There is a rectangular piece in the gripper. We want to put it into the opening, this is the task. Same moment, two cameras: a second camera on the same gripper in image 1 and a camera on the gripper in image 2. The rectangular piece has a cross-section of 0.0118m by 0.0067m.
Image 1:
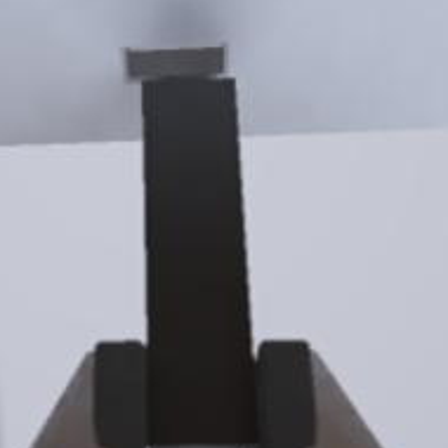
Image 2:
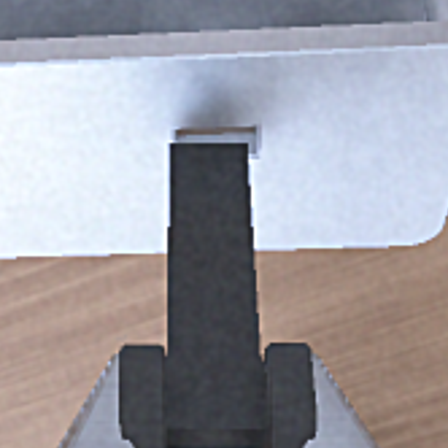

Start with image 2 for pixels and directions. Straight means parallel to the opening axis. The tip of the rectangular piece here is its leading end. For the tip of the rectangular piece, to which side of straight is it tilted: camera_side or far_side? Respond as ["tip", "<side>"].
["tip", "far_side"]
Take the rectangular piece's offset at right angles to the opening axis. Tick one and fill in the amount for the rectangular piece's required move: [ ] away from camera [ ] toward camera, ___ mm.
Away from camera, 1.5 mm
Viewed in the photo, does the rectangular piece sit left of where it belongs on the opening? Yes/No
Yes
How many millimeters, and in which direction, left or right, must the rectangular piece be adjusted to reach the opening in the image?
1.5 mm, right
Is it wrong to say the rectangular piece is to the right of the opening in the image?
Yes
